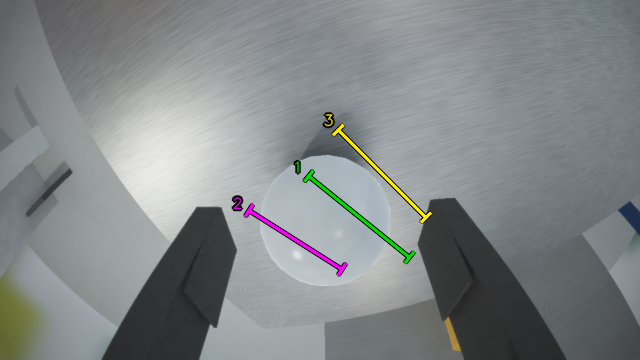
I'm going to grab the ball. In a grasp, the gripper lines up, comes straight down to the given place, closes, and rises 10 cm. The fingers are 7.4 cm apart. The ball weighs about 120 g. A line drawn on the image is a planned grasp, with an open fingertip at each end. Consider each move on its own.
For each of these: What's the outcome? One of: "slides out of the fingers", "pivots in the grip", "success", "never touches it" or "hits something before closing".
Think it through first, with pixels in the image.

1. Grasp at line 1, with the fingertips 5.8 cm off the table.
Open fingertips: [308, 176] and [409, 257]
Way in: clear.
The fingers overlap it by 1.0 cm from their tips.
They meet a corner or a slope.
That's too steep for friction to hold.
Answer: slides out of the fingers

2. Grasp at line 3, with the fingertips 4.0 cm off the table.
Open fingertips: [338, 130] and [425, 217]
Way in: clear.
The fingers overlap it by 1.3 cm from their tips.
They meet a corner or a slope.
That's too steep for friction to hold.
Answer: slides out of the fingers
